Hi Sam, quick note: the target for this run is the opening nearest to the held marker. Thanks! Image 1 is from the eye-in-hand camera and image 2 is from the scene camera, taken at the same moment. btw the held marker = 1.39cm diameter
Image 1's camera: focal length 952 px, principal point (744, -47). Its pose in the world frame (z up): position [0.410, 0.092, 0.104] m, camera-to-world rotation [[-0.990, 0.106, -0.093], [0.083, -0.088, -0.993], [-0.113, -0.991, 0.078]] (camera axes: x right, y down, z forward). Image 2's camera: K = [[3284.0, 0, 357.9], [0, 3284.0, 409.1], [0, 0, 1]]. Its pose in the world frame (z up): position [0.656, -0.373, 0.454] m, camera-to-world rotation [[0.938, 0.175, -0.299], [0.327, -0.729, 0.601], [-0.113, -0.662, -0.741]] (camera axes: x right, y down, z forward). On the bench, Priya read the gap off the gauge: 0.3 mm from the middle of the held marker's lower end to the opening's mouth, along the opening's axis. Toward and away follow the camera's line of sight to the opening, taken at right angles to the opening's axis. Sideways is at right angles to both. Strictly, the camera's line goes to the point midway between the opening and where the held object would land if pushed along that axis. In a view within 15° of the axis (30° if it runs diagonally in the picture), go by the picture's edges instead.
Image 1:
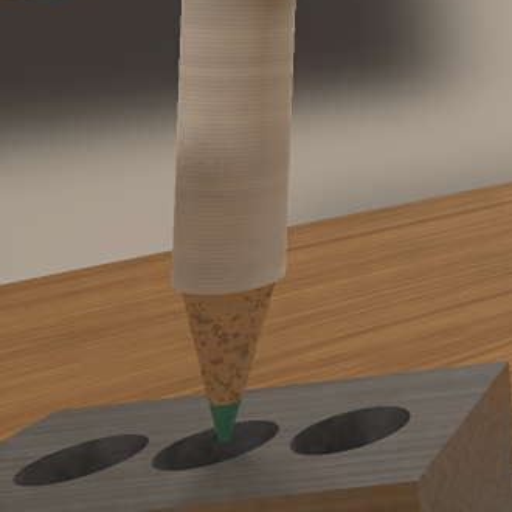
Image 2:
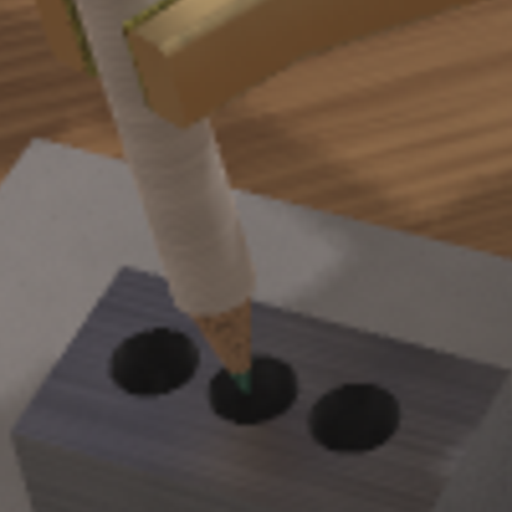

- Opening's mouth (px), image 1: (216, 444)
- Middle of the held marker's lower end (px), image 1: (224, 439)
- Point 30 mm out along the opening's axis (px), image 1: (201, 222)
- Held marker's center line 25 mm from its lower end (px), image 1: (230, 257)
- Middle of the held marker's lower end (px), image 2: (247, 391)
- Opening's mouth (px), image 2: (253, 389)
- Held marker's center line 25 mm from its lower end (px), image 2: (211, 275)
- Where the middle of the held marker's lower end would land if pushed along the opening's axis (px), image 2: (248, 392)
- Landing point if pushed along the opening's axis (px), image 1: (224, 441)
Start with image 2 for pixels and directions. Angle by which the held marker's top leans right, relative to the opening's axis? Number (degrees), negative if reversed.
-5
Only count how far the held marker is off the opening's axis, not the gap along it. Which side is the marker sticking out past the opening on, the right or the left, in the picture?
left
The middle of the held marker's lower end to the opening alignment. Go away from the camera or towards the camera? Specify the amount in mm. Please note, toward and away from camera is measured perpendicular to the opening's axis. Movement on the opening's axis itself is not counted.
0.2 mm away
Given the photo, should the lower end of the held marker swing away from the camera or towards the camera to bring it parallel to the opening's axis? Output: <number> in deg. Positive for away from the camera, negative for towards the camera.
8
